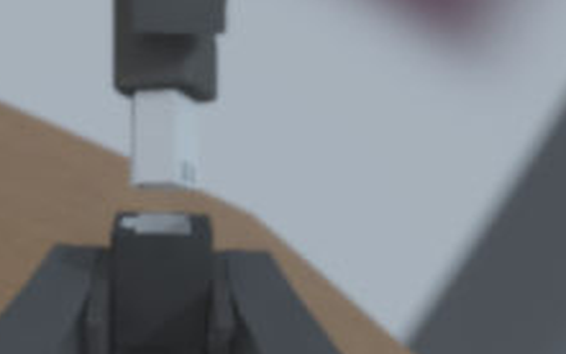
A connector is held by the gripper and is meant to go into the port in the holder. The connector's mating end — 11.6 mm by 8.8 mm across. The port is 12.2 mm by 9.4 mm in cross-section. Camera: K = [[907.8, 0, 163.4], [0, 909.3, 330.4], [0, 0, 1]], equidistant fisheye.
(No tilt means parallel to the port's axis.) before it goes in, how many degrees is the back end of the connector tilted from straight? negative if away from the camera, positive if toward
-16.6°
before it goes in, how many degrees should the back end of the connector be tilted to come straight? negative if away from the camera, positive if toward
+16.6°
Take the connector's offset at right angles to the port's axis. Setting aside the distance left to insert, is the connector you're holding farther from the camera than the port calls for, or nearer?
Farther
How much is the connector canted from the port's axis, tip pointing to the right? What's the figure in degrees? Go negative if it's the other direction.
2.5
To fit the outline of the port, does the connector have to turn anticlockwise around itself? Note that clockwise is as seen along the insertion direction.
Yes
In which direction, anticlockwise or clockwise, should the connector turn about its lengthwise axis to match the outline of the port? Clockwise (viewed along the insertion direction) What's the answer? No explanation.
Anticlockwise
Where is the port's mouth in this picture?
(162, 223)
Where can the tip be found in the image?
(168, 187)
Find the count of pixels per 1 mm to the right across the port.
7.0
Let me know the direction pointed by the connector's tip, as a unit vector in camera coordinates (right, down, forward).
[0.01, 1.00, 0.05]
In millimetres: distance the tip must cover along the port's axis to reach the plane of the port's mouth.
2 mm
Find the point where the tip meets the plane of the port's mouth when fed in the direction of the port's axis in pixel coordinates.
(167, 198)
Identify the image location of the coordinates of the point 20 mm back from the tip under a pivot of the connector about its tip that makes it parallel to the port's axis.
(172, 63)
